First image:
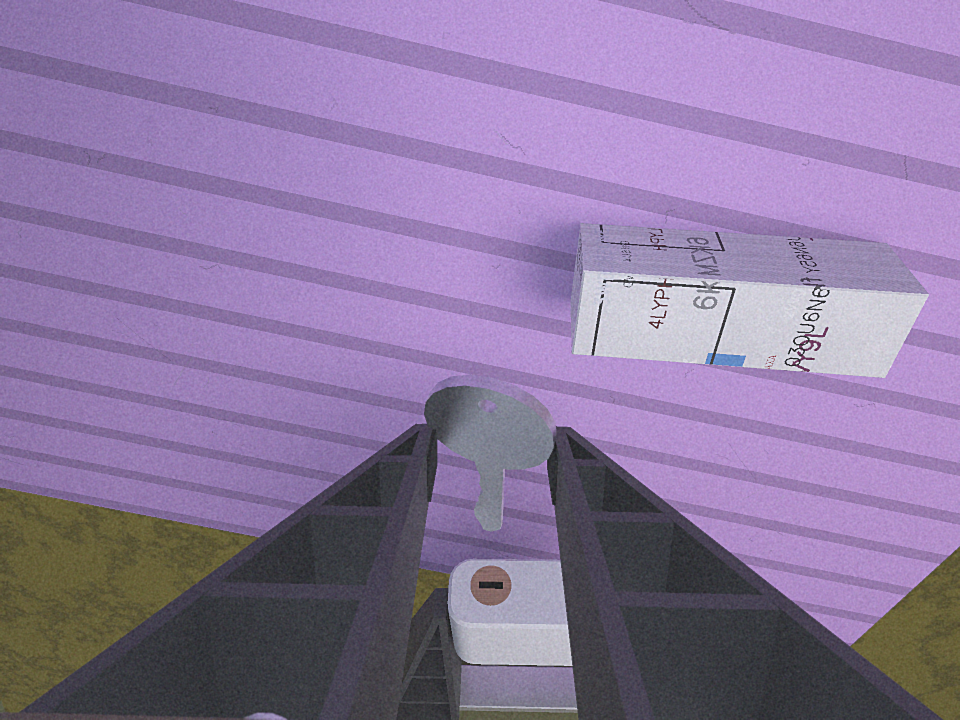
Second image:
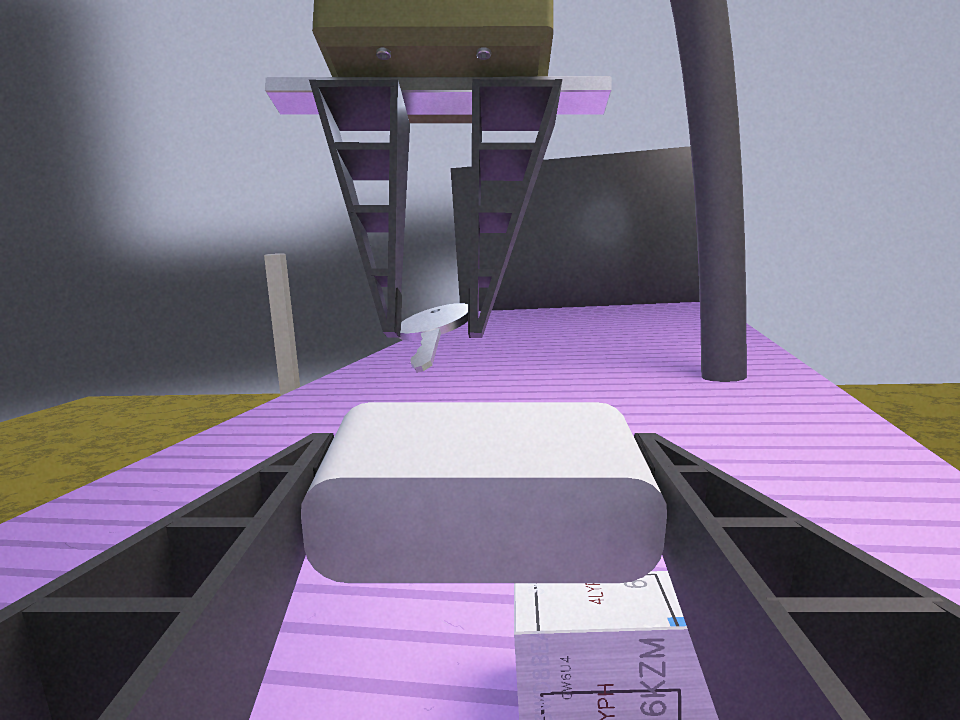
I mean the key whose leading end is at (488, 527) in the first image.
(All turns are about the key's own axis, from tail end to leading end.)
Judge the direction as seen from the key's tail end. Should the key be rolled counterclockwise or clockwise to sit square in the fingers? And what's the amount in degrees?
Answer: 15° counterclockwise

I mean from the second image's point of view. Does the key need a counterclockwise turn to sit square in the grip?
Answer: no

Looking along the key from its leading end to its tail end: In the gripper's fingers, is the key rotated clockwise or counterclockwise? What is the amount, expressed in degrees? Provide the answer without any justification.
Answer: 15° counterclockwise

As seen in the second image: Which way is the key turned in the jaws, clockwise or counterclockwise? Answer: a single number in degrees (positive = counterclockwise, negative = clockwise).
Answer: 15
